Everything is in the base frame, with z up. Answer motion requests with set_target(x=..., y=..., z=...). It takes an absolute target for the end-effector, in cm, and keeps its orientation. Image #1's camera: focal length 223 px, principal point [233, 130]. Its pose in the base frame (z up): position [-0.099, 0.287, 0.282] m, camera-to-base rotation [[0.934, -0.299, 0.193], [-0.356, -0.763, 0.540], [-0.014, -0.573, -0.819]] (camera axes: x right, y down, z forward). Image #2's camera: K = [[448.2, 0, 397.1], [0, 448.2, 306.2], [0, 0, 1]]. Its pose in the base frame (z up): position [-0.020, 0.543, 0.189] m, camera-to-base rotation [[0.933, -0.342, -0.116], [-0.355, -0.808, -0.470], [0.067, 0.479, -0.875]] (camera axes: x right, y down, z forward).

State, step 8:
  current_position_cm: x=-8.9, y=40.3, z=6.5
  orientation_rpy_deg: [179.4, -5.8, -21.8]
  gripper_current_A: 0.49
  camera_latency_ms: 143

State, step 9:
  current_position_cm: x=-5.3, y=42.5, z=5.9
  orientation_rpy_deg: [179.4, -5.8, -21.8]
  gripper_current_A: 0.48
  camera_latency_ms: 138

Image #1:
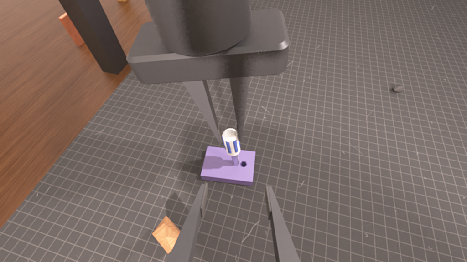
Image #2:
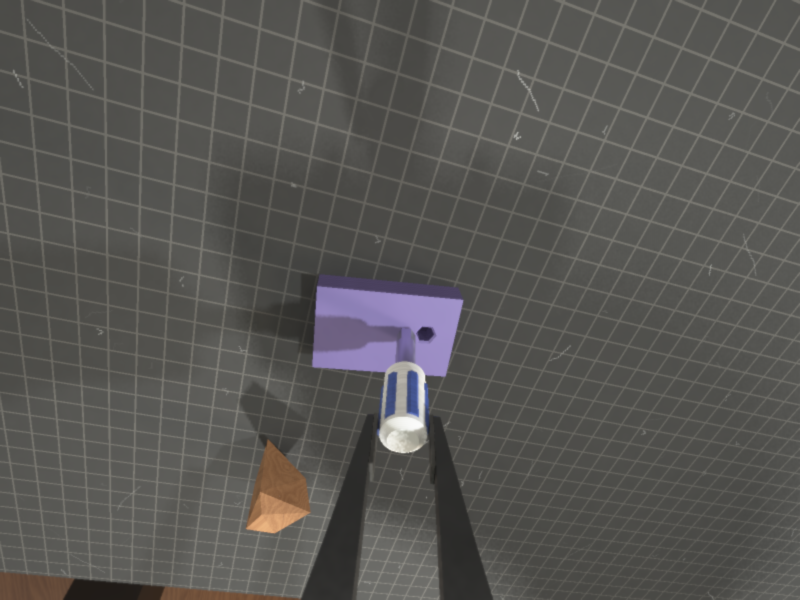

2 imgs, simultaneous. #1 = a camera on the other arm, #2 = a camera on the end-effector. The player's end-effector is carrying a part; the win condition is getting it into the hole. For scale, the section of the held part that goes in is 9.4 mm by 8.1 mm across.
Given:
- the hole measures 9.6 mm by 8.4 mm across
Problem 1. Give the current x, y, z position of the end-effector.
x=-5.3, y=42.5, z=5.9
